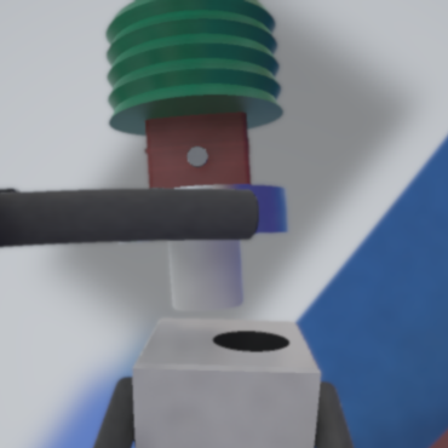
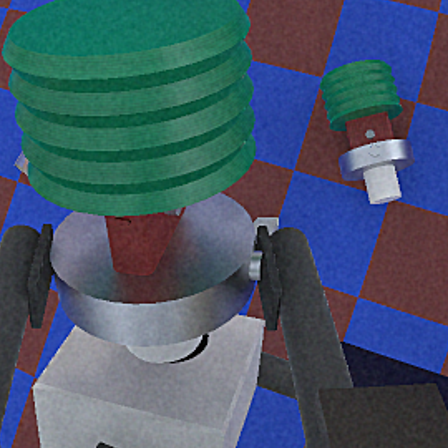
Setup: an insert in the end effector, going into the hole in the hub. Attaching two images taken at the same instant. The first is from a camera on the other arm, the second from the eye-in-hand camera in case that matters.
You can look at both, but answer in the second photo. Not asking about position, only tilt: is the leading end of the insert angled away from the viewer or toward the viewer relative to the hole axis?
Away
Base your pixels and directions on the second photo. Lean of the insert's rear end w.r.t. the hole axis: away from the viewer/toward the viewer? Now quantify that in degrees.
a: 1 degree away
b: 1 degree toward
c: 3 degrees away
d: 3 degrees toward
d
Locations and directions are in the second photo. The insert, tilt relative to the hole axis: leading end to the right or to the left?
Right
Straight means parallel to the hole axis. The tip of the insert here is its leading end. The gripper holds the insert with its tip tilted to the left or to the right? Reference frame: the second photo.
The tip is tilted to the right.
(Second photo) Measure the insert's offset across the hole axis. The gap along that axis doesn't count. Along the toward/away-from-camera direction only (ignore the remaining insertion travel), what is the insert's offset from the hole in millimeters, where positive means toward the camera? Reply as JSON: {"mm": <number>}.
{"mm": 11}
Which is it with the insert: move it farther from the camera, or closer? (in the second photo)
Move it farther from the camera, 11 mm.
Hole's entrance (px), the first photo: (251, 340)
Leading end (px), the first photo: (208, 306)
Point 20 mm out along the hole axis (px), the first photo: (254, 264)
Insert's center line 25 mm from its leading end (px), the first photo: (201, 206)
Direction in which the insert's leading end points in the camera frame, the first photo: [0.06, 0.98, 0.21]
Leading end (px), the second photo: (163, 336)
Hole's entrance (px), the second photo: (167, 335)
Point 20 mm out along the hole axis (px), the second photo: (169, 269)
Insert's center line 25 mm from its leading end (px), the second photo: (152, 248)
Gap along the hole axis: 9 mm
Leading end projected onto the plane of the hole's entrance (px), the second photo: (163, 366)
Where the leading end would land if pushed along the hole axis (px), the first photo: (207, 342)
